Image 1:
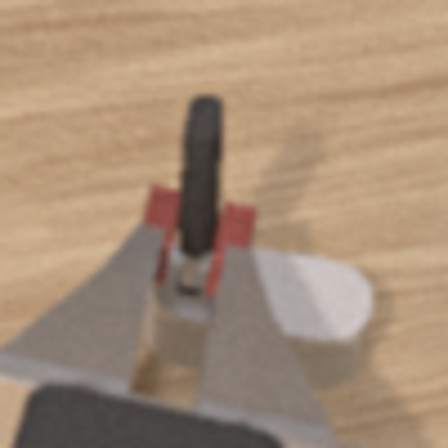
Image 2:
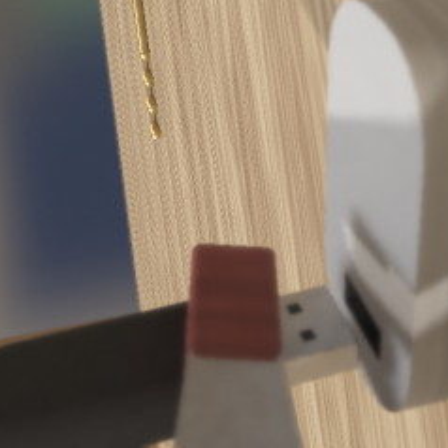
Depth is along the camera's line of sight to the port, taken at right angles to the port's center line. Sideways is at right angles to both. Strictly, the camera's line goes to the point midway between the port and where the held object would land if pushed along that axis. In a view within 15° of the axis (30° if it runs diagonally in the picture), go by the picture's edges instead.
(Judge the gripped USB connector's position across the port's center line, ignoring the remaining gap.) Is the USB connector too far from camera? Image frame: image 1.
No
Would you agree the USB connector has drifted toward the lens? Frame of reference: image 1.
Yes
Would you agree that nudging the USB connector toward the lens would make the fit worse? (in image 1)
Yes
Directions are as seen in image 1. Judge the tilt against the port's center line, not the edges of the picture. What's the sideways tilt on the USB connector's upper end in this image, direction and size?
Left, 3°
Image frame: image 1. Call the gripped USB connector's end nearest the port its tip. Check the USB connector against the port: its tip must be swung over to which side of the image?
Left
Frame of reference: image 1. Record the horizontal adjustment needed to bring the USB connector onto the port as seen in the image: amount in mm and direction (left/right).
0.9 mm left
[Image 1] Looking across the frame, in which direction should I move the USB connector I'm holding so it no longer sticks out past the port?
To the left.
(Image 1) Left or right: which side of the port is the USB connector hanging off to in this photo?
right
